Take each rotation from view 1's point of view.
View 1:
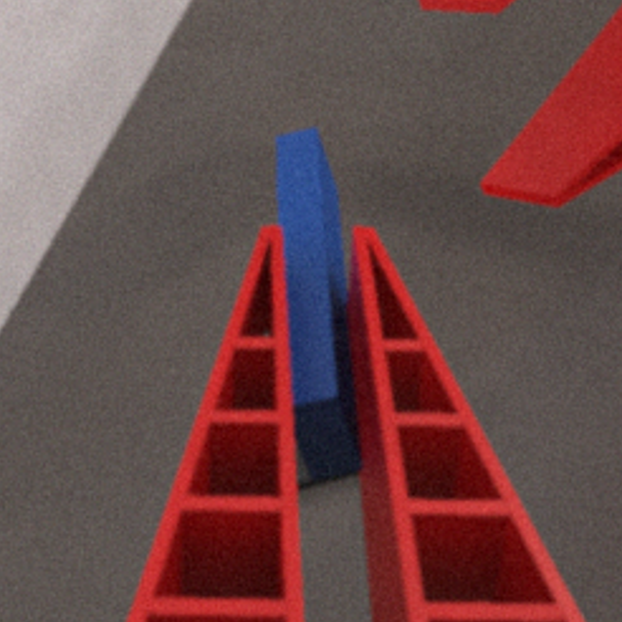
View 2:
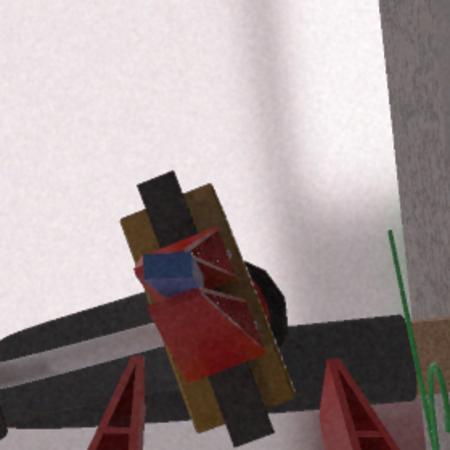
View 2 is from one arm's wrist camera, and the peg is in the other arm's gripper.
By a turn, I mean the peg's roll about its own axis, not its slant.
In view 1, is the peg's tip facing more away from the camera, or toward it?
away

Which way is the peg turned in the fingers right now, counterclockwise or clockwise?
counterclockwise
